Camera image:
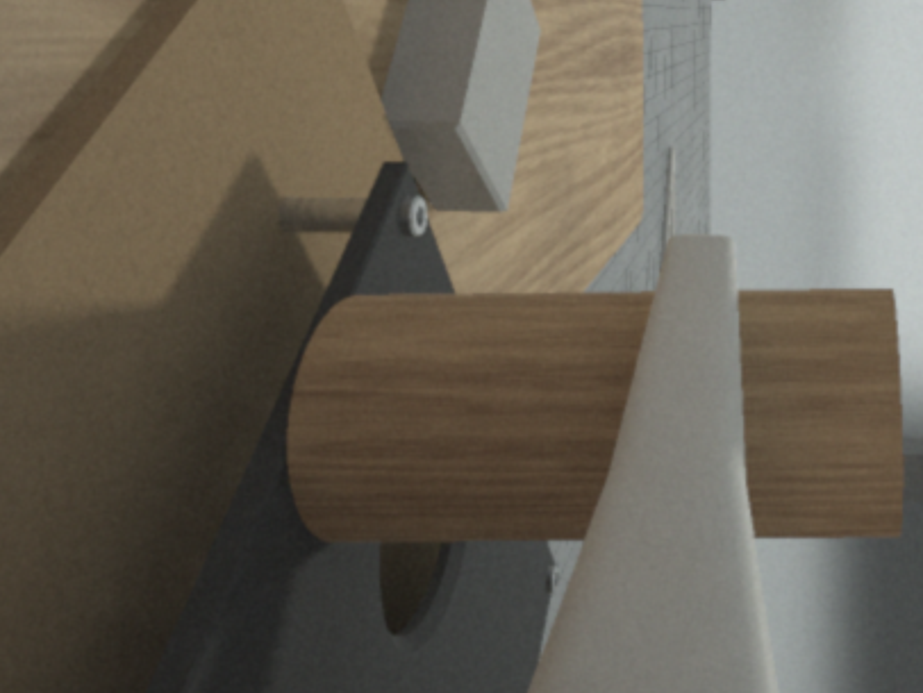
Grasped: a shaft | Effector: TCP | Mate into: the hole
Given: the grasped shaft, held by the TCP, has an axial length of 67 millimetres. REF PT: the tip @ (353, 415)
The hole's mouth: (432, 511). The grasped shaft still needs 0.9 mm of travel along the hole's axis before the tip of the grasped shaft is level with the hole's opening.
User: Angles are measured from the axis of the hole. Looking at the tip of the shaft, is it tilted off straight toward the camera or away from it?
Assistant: Away
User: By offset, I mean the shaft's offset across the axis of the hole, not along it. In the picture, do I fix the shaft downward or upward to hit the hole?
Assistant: Fix it downward in the picture.
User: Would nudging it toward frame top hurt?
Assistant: Yes
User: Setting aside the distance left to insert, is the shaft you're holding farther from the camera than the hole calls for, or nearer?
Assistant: Nearer
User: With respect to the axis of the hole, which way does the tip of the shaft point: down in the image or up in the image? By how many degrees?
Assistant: Down, 1.1 degrees
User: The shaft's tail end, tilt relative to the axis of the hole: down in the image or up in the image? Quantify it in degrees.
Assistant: Up, 1.1 degrees
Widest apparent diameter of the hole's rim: 243 px
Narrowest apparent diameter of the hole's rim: 77 px
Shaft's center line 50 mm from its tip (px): (758, 410)
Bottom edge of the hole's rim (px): (417, 635)
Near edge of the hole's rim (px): (388, 516)
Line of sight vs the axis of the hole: 71.3 degrees
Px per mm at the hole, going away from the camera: 2.3
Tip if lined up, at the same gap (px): (438, 511)
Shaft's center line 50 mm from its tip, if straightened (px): (758, 419)
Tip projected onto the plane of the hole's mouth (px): (346, 414)
